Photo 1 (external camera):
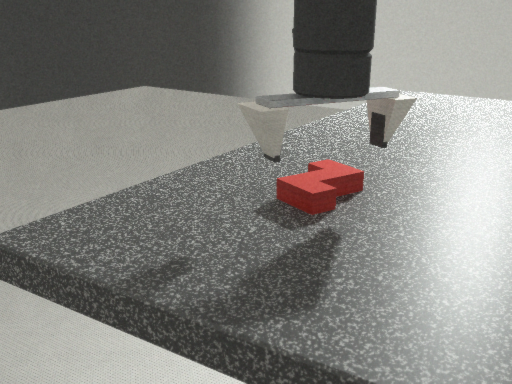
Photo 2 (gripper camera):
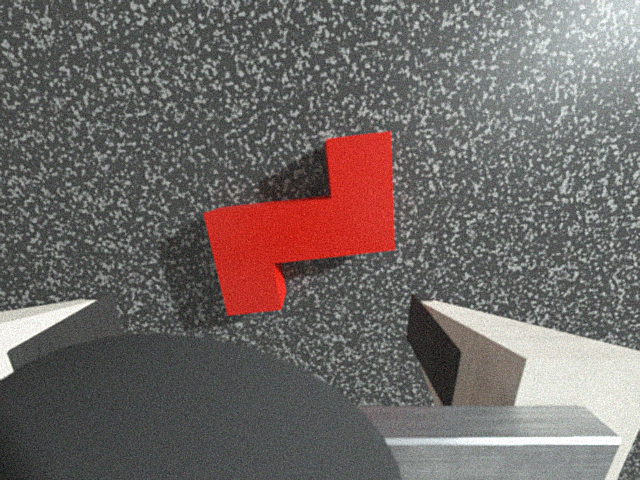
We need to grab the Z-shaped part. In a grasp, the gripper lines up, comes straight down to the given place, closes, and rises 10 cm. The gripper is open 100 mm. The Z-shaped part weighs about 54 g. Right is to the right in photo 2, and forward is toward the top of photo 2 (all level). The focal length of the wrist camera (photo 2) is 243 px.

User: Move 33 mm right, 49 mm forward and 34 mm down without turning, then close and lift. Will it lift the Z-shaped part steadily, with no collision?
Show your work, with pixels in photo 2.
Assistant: Open fingertips: (236, 170) and (466, 173)
Their height above the table: 12 mm
Way in: clear.
The fingers overlap it by 7 mm from their tips.
Width at the pads: 27 mm
Once gripped, the pads press on it head-on.
Weight: about 54 g
Center of mass: (302, 227), 36 mm horizontally from the middle of where it's gripped
The pads can hold that.
Answer: Yes
